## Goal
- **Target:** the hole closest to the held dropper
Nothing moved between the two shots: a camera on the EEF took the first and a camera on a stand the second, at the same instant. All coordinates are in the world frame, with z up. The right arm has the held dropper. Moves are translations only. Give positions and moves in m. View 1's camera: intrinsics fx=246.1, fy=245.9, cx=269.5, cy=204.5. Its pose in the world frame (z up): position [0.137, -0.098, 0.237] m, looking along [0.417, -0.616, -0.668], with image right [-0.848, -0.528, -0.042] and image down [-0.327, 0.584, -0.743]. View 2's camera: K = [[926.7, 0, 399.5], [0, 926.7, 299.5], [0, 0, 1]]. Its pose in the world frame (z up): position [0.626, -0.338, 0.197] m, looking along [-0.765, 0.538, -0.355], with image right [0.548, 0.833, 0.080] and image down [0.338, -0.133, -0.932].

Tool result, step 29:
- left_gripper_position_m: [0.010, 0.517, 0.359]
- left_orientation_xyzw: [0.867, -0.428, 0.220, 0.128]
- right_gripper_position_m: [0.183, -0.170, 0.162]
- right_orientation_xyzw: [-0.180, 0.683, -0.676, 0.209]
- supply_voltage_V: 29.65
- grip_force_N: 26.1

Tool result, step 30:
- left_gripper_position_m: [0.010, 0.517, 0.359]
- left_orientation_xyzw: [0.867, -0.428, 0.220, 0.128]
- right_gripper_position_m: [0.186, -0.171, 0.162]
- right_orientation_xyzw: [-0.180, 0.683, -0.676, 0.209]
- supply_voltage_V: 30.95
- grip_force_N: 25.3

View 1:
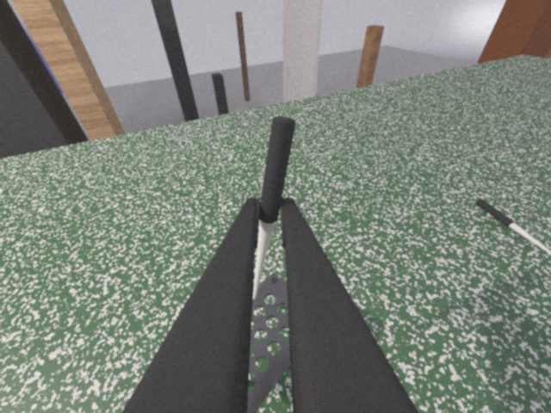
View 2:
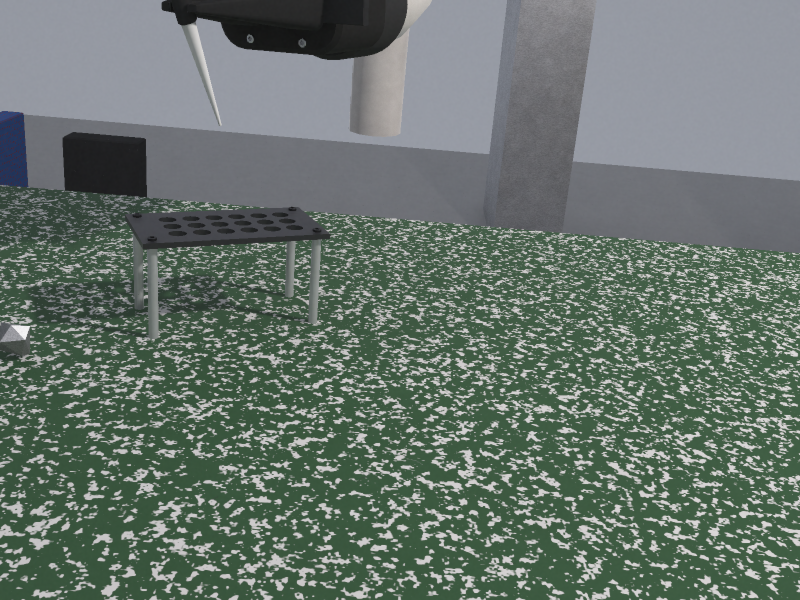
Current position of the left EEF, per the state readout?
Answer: [0.010, 0.517, 0.359]
